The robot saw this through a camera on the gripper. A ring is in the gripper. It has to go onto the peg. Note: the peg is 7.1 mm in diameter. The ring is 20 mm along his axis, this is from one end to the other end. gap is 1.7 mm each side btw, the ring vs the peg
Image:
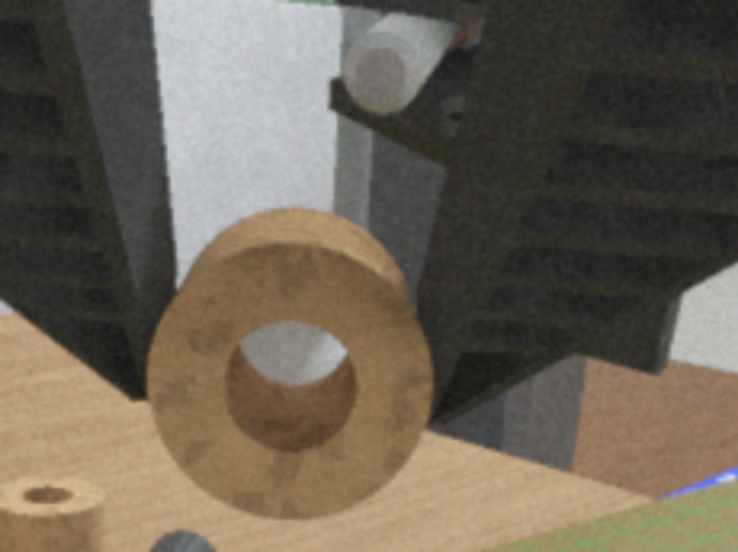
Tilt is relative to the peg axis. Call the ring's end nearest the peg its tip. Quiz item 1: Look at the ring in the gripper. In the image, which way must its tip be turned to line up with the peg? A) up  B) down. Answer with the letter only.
A

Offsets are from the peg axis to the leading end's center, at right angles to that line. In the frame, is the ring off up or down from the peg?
down

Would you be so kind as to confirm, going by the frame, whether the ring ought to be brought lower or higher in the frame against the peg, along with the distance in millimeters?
Higher, 22 mm

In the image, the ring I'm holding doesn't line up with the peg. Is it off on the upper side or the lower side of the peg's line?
lower

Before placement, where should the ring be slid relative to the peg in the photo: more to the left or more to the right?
It should be slid more to the right.

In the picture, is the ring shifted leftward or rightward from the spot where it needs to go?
It's shifted leftward.

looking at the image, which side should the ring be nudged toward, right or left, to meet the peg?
right

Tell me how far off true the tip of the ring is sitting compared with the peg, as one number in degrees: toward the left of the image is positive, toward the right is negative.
10°

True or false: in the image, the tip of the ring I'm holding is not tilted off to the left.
False

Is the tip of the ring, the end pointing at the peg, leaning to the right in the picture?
No
